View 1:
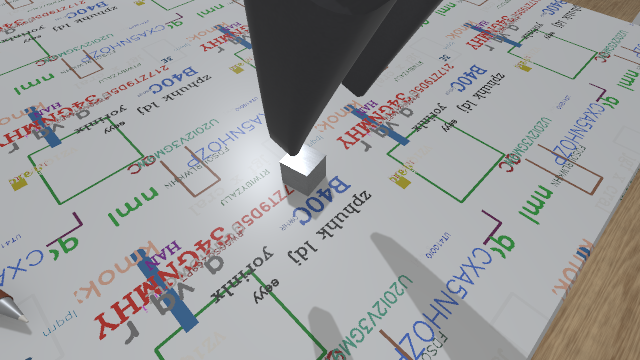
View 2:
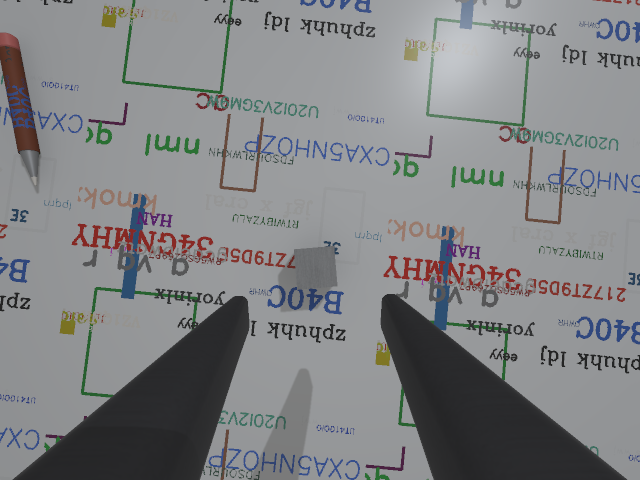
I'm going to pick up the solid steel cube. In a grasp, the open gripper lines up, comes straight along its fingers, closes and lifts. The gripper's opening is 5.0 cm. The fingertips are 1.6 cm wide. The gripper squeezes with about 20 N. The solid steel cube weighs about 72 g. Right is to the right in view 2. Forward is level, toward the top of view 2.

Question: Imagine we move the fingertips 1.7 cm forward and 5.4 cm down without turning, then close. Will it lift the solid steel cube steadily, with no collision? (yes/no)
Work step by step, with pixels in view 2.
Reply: Open fingertips: [269, 263] and [360, 262]
Their height above the table: 1.1 cm
Way in: clear.
The fingers overlap it by 1.4 cm from their tips.
Width at the pads: 2.1 cm
Once gripped, the pads press on it head-on.
Weight: about 72 g
Center of mass: [315, 266]
The pads can hold that.
Answer: yes

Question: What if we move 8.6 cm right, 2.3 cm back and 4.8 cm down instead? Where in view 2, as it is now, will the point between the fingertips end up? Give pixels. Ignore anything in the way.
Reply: [476, 339]

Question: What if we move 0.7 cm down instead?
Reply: [315, 308]

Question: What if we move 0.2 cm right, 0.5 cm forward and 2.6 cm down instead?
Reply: [319, 289]

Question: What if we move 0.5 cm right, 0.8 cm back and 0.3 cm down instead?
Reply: [327, 331]

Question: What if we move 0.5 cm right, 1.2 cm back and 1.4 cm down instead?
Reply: [327, 334]

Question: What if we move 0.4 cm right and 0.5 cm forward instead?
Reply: [324, 299]

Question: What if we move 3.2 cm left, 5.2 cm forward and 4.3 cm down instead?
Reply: [252, 196]
